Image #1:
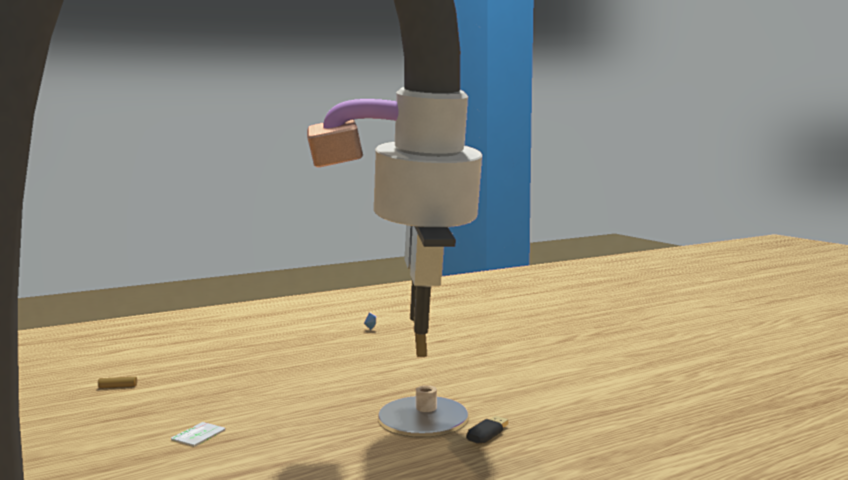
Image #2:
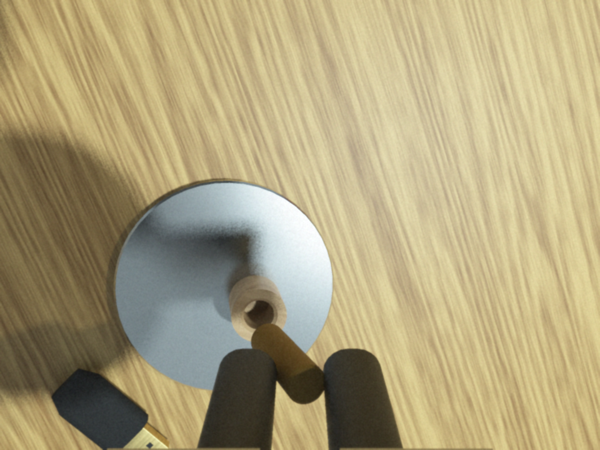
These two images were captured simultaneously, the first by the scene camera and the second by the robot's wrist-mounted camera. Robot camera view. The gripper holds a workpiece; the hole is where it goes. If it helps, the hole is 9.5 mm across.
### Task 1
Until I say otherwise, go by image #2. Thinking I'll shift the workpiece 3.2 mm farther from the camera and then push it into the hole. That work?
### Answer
Not yet. Swing the workpiece's back end 10.0 degrees left, pivoting on its tip. Then make that move, and guide it straight in.

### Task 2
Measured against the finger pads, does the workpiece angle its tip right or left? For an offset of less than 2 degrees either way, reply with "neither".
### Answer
left
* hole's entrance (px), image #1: (426, 389)
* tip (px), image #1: (422, 356)
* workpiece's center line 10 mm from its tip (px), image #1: (421, 344)
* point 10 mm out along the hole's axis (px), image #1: (426, 377)
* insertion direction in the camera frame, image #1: [0.01, 0.99, 0.15]
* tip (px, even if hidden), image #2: (267, 339)
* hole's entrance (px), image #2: (259, 316)
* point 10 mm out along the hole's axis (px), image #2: (262, 327)
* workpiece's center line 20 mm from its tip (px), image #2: (290, 366)
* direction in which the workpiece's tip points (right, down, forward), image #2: [-0.32, -0.14, 0.94]
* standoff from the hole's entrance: 27.6 mm
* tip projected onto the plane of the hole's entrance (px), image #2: (257, 306)
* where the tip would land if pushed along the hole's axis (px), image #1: (422, 389)

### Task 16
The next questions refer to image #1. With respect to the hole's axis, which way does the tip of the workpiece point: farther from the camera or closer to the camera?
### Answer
closer

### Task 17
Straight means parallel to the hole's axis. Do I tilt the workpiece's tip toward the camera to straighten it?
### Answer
No.
